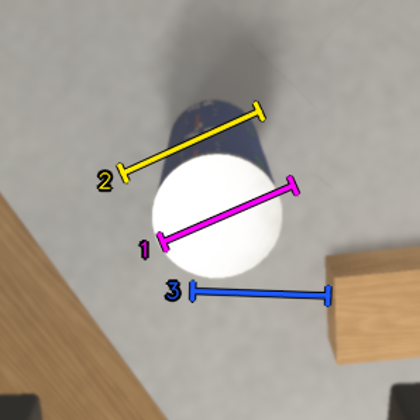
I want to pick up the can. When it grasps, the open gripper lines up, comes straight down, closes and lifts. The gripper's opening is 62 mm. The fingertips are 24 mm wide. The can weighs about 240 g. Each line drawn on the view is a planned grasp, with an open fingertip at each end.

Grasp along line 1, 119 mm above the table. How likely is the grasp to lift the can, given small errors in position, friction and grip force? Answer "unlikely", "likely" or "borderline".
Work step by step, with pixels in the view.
Open fingertips: (162, 242) and (293, 185)
Way in: clear.
The fingers overlap it by 15 mm from their tips.
Width at the pads: 52 mm
Once gripped, the pads press on it head-on.
Weight: about 240 g
Center of mass: (215, 174), 5 mm horizontally from the middle of where it's gripped
The pads can hold that.
Answer: likely
